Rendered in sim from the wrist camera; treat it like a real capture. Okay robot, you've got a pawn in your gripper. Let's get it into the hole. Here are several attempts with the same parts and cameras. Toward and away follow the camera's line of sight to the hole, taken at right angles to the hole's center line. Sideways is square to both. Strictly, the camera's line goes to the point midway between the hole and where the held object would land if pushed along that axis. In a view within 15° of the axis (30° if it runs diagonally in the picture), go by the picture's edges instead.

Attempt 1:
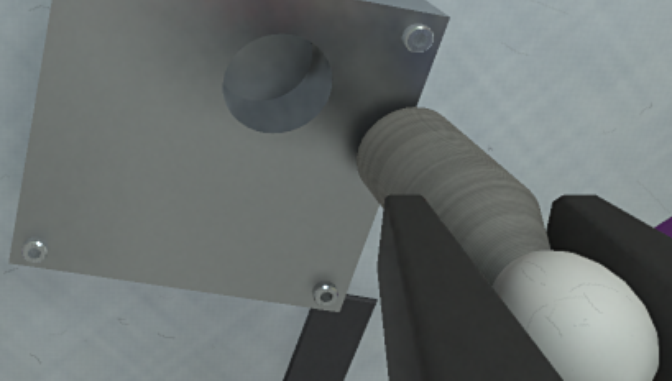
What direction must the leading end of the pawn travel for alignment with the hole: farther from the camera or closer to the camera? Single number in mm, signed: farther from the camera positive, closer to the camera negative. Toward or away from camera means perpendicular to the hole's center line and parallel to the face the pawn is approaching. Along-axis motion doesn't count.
-29

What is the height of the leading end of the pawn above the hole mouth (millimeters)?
2

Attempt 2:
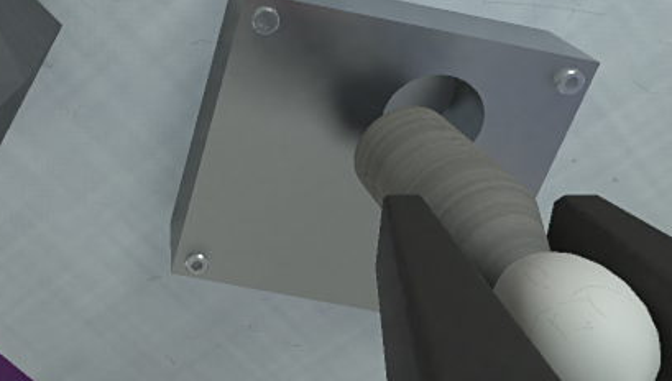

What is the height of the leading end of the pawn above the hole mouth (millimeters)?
9

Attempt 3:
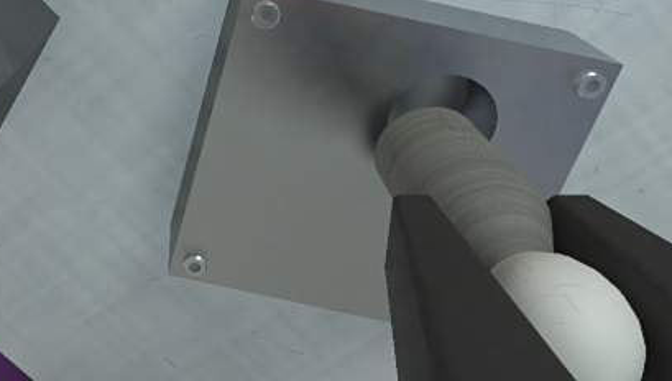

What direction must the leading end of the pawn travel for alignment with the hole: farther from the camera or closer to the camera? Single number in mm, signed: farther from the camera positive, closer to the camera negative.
-2

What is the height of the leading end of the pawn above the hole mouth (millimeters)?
3

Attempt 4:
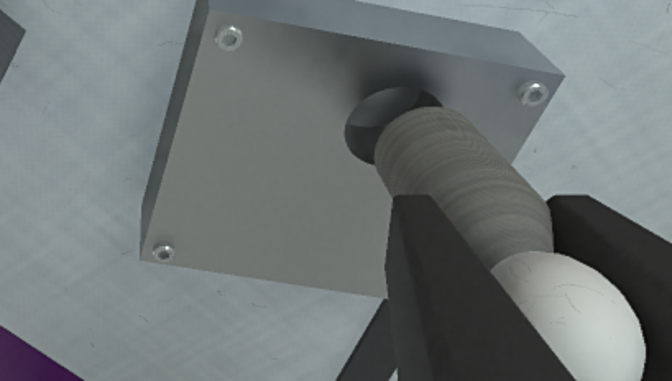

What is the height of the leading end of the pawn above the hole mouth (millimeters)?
9

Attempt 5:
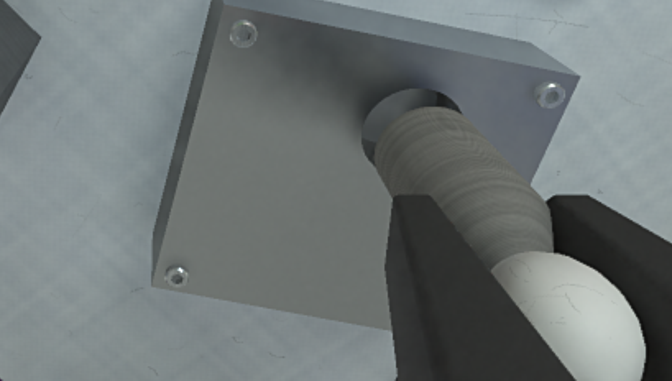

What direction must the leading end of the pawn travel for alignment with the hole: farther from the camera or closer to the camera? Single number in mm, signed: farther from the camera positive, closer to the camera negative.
0

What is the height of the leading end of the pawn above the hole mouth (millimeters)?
7

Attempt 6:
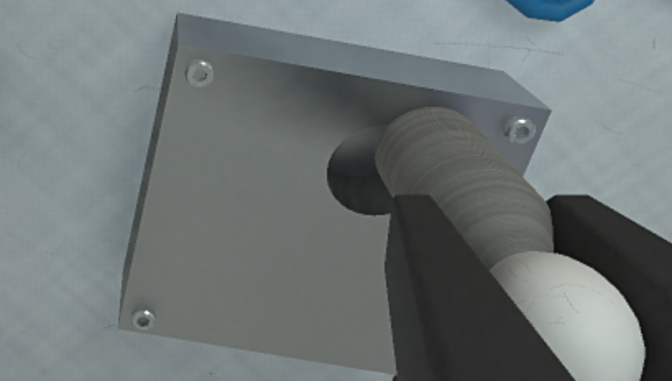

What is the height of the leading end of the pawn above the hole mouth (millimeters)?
0

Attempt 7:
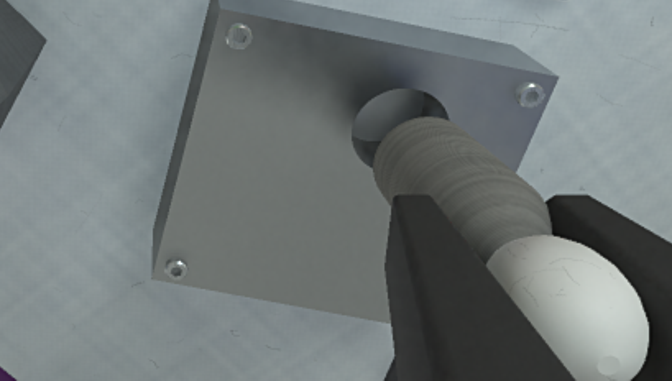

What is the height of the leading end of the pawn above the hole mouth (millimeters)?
13

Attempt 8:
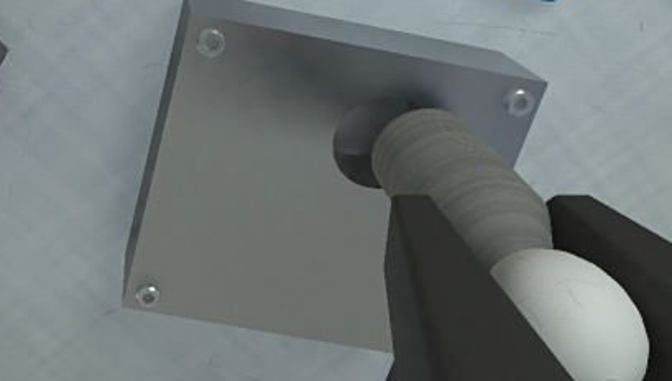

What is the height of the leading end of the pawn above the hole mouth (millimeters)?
5
